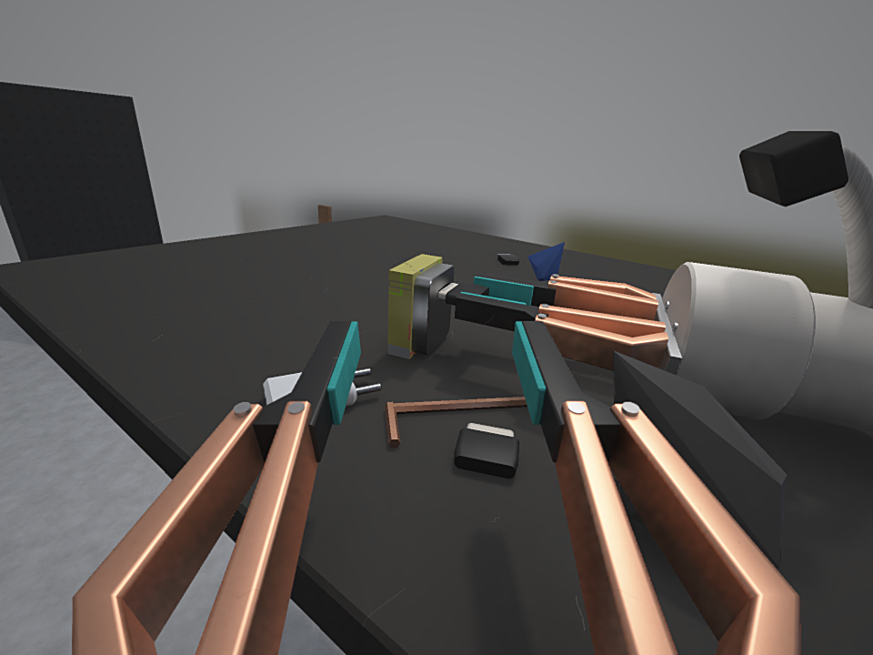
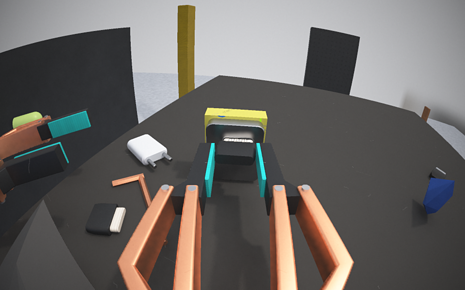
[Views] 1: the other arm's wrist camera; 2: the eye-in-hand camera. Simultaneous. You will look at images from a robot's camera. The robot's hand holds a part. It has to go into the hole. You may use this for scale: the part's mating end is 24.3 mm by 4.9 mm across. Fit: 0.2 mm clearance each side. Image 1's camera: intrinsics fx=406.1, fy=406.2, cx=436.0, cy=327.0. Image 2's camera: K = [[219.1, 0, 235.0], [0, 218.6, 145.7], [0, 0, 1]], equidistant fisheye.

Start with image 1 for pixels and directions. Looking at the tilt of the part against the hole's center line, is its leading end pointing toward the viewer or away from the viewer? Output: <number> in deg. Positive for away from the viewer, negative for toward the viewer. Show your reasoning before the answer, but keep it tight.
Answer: If it were straight, the part would be seen about 71° from end-on
It's seen about 66° from end-on
Its rear end leans 71 - 66 = 5° toward the viewer, so its leading end points away from the viewer
=> +5
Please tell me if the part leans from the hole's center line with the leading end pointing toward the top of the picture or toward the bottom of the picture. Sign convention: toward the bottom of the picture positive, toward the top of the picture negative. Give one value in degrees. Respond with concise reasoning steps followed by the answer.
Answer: Leading end at (445, 290)
10 mm back along its center line: (458, 292)
If it were straight, that would be at (458, 292)
The difference has a component of 0.4 px toward the bottom of the picture
At about 1.43 px/mm, that's 0.4 / 1.43 = 0.3 mm
Its rear end leans asin(0.3 / 10) = 2° that way, so its leading end points toward the top of the picture
=> -2
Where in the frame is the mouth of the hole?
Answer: (443, 290)
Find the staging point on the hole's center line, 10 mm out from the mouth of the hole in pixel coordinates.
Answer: (456, 292)
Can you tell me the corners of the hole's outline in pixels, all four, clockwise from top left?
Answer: (437, 291), (449, 282), (449, 288), (437, 298)
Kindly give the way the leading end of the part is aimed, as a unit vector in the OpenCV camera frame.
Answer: [-0.89, -0.23, 0.40]
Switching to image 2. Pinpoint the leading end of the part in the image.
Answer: (238, 141)
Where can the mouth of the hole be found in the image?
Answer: (238, 140)
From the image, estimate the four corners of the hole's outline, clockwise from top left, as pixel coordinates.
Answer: (223, 137), (253, 139), (252, 144), (223, 142)
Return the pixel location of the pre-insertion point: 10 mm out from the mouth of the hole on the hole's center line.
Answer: (237, 147)
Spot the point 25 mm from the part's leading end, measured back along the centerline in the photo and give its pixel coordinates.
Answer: (234, 157)
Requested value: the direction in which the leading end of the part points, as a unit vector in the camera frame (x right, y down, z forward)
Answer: [0.12, -0.49, 0.86]
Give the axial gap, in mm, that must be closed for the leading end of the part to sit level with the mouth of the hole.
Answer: 1.2 mm
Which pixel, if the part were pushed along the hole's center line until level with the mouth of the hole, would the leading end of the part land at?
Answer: (238, 140)
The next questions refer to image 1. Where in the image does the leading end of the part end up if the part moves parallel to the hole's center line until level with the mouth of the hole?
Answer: (443, 289)
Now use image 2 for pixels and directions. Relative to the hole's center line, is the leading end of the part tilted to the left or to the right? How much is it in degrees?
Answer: right, 5°
